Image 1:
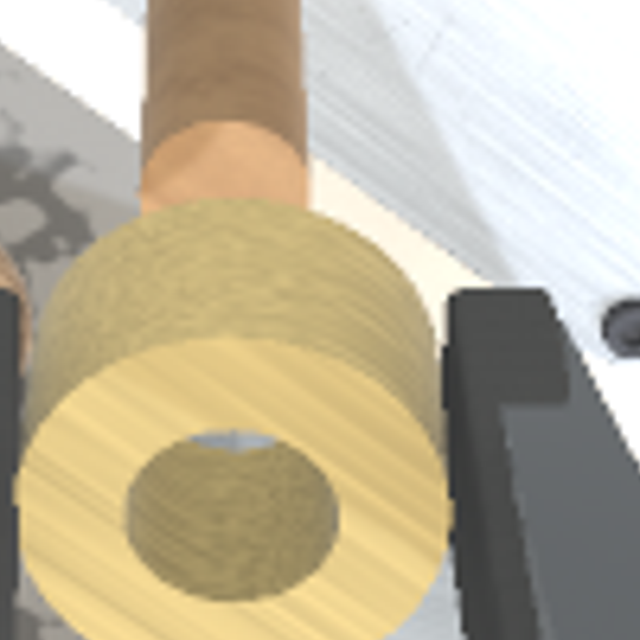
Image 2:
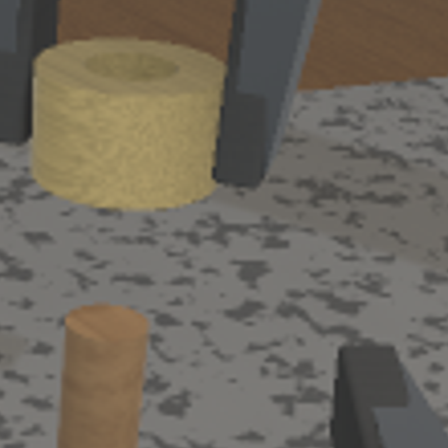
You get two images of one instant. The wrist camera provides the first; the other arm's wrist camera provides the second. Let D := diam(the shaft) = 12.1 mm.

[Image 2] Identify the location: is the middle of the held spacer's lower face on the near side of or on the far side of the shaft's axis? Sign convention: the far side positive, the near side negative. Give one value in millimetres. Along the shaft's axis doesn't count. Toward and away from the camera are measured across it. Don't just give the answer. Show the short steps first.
Image 2: leading end at (124, 176), shaft at (107, 322)
Image 1: leading end at (235, 368), shaft at (225, 195)
Let g be the gap along the axis, d the offset away from image 2's camera, and s the offset to the right in image 2
s ≈ 0.7 mm
In image 2 it looks 20.3 mm out along the axis: 0.9 g + 0.44 d = 20.3
In image 1 it looks 11.1 mm out along the axis: 0.52 g - 0.84 d - 0.17 s = 11.1
Solving: g = 22.3 mm, d = 0.5 mm
So: 0.5
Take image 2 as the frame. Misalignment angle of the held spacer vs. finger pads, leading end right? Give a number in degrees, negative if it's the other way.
3
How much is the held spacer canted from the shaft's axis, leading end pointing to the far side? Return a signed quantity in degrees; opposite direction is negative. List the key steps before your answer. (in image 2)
If it were straight, the held spacer would be seen about 69° from end-on
It's seen about 69° from end-on
Its tail end leans 69 - 69 = 0°
So: 0
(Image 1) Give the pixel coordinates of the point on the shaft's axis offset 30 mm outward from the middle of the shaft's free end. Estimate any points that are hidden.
(227, 447)
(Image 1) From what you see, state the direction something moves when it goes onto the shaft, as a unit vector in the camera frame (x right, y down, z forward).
[0.02, -0.54, 0.84]
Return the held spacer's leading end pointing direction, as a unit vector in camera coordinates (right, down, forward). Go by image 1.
[0.04, -0.54, 0.84]
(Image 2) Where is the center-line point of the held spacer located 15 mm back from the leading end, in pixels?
(130, 70)
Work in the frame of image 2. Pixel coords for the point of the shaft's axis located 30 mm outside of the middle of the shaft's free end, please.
(123, 123)
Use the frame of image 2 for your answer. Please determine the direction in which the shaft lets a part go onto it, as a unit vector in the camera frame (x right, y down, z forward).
[-0.07, 0.90, 0.44]
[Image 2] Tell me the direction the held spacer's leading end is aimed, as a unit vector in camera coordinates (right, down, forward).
[-0.04, 0.90, 0.44]
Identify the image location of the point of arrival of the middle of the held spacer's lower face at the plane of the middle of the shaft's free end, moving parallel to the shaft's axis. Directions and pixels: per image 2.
(112, 321)
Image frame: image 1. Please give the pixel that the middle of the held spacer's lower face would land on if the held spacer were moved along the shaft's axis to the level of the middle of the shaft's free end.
(233, 187)
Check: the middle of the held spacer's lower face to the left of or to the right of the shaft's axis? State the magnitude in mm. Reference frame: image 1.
Right, 0.6 mm
